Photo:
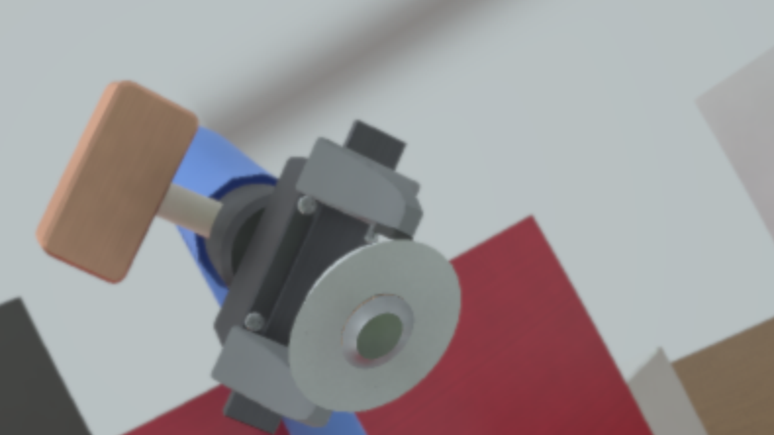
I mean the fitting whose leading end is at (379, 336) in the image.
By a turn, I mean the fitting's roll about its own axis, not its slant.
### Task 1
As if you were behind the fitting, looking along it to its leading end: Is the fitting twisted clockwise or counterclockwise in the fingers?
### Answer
Counterclockwise
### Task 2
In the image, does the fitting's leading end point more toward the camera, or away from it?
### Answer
Toward
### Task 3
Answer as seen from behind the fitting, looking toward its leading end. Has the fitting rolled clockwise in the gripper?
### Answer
No
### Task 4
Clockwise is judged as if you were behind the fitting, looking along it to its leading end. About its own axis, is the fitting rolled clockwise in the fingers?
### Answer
No
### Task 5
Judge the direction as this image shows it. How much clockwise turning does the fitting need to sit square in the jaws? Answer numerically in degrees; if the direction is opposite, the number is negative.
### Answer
-20
